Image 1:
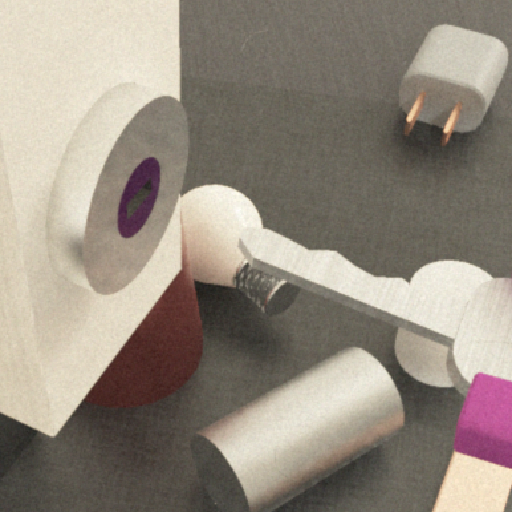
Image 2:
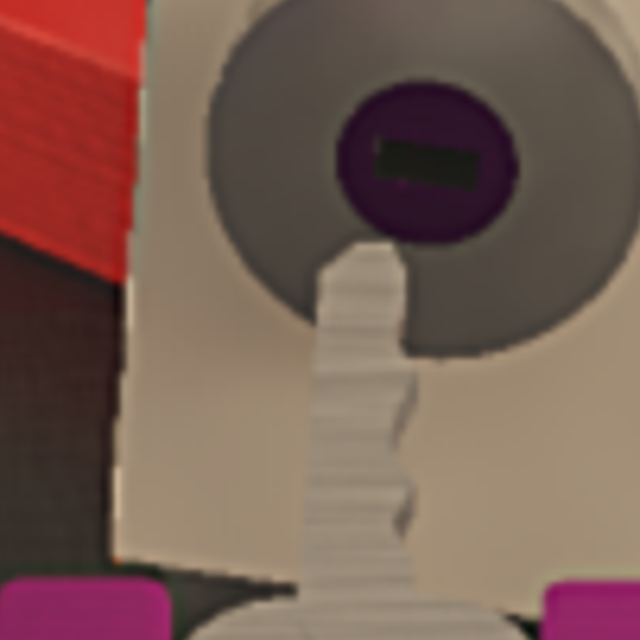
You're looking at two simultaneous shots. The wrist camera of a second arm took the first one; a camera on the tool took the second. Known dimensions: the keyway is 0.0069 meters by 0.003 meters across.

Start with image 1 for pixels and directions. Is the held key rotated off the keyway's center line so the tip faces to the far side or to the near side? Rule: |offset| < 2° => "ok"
near side
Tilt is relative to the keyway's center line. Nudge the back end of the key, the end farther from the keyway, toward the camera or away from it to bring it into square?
Toward the camera
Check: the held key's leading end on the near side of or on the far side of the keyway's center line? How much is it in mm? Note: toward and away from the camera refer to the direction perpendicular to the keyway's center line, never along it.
near side, 3 mm
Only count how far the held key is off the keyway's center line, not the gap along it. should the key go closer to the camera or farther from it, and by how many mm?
farther from the camera, 3 mm
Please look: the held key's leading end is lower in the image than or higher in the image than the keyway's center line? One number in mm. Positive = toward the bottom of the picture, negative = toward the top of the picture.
0
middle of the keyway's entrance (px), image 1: (139, 198)
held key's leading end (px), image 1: (241, 236)
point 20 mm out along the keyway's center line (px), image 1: (263, 246)
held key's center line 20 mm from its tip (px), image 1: (377, 291)
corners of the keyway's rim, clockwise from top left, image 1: (151, 176), (151, 191), (127, 220), (126, 205)
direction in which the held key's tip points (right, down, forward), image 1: [-0.92, -0.38, 0.11]
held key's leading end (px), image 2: (375, 257)
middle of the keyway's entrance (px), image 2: (426, 164)
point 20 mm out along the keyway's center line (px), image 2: (395, 314)
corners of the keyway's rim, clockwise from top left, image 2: (377, 137), (480, 151), (475, 191), (373, 176)
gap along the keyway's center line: 17 mm
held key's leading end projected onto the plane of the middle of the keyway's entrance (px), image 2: (404, 132)
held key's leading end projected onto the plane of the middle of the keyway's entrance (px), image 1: (132, 194)
